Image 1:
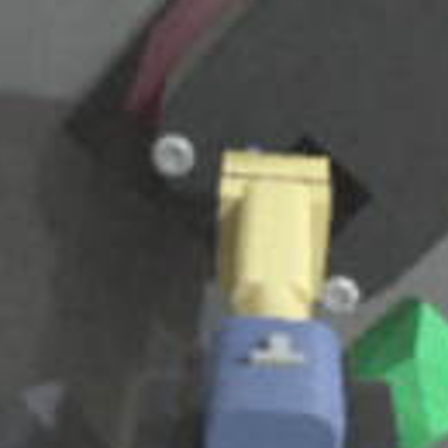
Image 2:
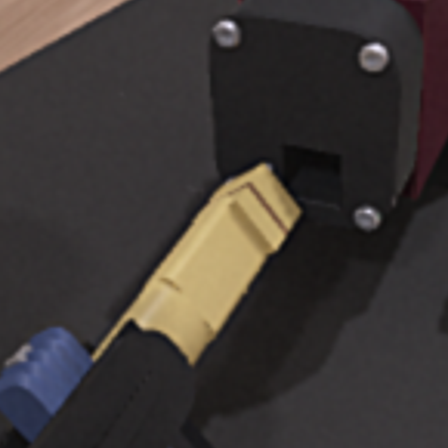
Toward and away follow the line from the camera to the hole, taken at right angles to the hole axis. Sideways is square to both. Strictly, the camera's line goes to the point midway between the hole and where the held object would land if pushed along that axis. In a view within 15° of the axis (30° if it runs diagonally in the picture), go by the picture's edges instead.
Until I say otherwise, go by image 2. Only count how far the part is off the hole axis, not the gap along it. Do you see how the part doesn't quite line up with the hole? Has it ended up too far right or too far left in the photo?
It's ended up too far left.
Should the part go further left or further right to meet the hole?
right
